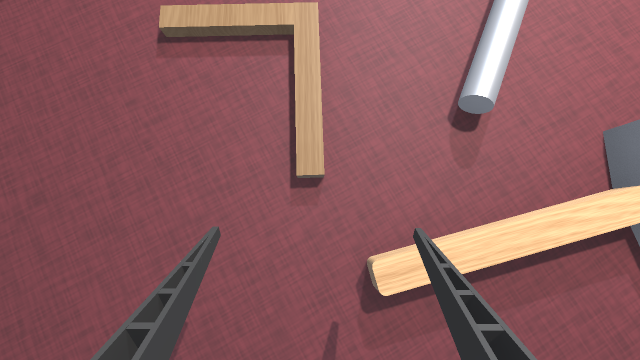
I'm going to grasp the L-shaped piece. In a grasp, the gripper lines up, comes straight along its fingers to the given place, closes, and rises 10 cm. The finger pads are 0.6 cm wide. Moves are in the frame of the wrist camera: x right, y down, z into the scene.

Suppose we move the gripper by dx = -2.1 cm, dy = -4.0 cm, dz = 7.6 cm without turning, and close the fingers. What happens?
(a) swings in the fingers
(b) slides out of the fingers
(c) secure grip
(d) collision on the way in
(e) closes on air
c

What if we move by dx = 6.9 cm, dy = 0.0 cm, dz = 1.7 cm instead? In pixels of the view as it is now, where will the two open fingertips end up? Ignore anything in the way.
[358, 225] and [528, 226]

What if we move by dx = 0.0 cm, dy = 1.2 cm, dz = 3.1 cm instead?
[240, 240] and [395, 241]

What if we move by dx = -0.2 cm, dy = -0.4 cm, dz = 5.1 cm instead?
[246, 210] and [384, 211]

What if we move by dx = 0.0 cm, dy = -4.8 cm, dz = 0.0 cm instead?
[219, 130] and [413, 132]
